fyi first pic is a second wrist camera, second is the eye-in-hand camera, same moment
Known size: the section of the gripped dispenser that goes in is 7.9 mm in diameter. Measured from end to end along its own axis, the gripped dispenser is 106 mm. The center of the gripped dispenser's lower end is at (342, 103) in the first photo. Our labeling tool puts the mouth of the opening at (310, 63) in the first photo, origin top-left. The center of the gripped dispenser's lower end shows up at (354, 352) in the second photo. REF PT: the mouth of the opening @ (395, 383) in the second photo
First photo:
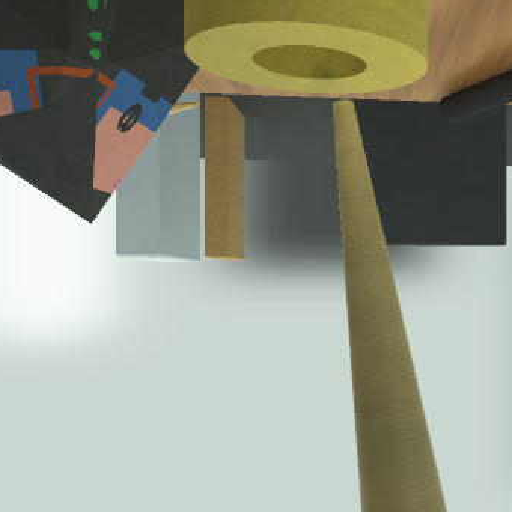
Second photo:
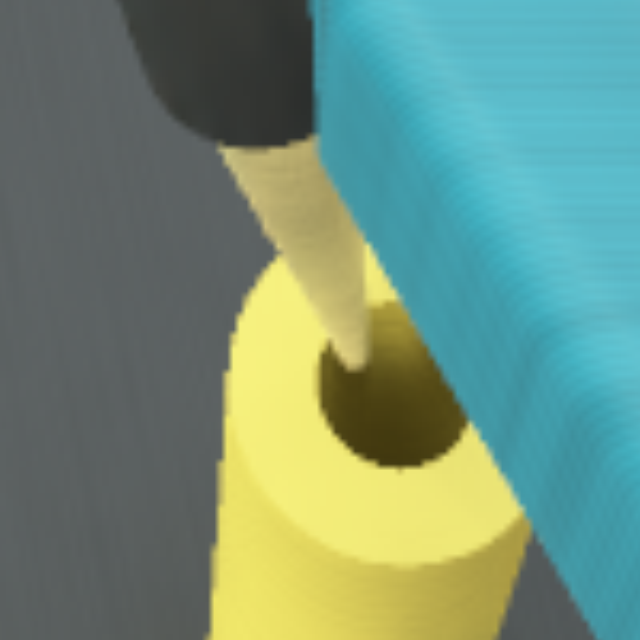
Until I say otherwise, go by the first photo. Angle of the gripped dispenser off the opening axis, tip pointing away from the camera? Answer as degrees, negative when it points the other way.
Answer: 2
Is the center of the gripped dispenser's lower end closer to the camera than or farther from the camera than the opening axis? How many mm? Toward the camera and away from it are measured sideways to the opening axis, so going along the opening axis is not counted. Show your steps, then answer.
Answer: The first photo: tip at (342, 103), opening at (310, 63)
The second photo: tip at (354, 352), opening at (395, 383)
Let g be the gap along the axis, d the offset away from the first photo's camera, and s the offset to the right in the first photo
s ≈ 2.4 mm
In the first photo it looks 2.8 mm out along the axis: 0.96 g + 0.28 d - 0.01 s = 2.8
In the second photo it looks 0.9 mm out along the axis: 0.31 g + 0.95 d - 0.02 s = 0.9
Solving: g = 2.9 mm, d = 0.0 mm
=> 0.0 mm
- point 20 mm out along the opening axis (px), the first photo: (310, 325)
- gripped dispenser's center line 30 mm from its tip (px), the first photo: (400, 488)
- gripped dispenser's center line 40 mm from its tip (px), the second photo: (265, 48)
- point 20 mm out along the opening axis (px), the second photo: (422, 246)
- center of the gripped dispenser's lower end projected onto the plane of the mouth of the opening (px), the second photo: (351, 370)
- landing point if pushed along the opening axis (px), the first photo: (342, 66)
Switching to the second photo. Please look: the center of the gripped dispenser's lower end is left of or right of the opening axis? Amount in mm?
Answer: left, 2.4 mm
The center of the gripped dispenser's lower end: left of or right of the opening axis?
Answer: left
